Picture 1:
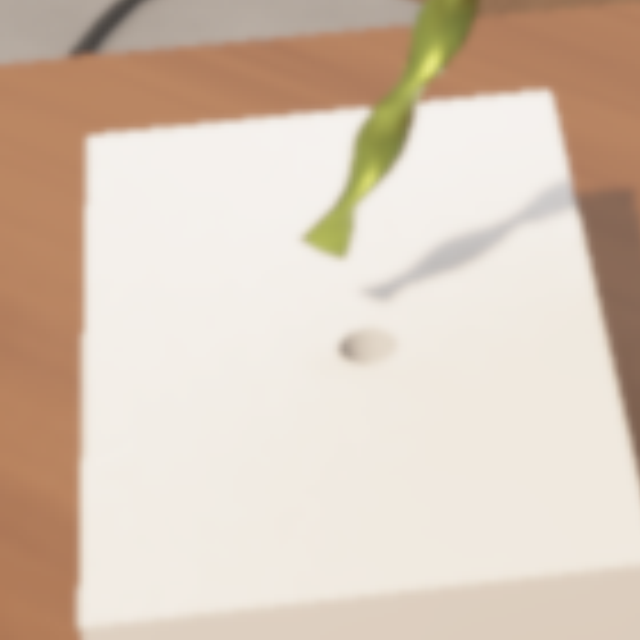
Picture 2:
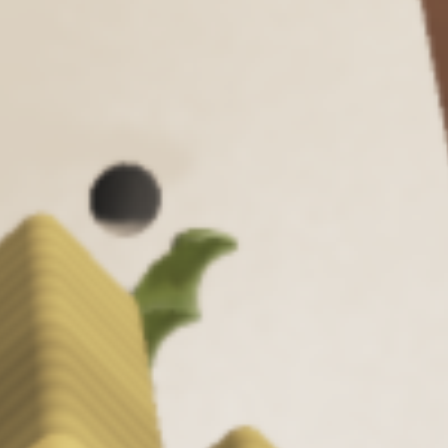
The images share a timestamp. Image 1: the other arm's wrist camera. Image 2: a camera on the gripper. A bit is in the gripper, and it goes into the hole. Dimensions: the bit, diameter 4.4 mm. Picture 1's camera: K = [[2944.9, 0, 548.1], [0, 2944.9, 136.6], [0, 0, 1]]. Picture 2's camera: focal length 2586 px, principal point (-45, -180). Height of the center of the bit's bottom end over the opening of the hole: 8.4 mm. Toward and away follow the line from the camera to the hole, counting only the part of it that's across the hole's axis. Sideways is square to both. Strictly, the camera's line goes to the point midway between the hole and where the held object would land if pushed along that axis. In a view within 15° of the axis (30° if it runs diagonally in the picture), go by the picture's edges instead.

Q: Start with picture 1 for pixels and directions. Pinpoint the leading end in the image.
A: (322, 249)
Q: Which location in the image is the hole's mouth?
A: (367, 345)
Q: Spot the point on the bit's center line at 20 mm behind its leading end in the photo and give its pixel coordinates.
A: (435, 37)
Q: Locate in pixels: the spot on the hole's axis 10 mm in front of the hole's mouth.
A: (357, 244)
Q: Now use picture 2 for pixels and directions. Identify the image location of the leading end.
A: (205, 242)
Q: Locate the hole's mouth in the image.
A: (125, 199)
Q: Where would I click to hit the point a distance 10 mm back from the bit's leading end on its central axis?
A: (165, 307)
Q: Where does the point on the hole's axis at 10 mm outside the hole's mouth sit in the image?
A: (163, 223)
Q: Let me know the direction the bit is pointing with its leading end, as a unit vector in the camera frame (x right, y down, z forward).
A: [0.33, -0.24, 0.91]
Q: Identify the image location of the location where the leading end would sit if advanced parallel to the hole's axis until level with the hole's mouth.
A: (171, 222)
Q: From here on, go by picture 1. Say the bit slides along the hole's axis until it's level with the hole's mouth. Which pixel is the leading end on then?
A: (331, 333)
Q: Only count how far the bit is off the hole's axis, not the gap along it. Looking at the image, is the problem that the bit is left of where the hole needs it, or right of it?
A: It's left of it.
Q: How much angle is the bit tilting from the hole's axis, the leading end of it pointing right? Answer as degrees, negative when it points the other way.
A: -31.1
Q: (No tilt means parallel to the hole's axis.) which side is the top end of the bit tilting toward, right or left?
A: right
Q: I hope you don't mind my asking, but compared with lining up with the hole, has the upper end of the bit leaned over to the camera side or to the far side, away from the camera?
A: Far side
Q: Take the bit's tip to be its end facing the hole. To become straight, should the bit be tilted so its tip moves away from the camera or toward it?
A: It should be tilted so its tip moves away from the camera.
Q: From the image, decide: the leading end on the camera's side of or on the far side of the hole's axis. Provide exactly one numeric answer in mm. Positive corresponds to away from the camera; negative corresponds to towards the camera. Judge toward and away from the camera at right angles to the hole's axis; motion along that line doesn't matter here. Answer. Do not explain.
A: +2.2
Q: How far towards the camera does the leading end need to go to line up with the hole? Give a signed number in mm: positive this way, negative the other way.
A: +2.2
